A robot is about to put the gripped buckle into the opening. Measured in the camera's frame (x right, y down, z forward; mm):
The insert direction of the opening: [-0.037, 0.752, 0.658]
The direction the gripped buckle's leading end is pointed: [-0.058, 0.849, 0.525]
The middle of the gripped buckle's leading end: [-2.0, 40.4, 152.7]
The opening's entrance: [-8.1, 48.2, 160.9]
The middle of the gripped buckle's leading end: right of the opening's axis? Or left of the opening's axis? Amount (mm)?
5.7 mm right

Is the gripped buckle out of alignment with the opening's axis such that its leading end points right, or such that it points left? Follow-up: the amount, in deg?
1.2° left

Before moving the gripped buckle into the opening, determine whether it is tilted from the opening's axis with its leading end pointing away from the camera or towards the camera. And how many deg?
9.4° towards

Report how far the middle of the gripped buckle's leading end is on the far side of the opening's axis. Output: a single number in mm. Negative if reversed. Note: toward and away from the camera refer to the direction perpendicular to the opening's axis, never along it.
-1.0
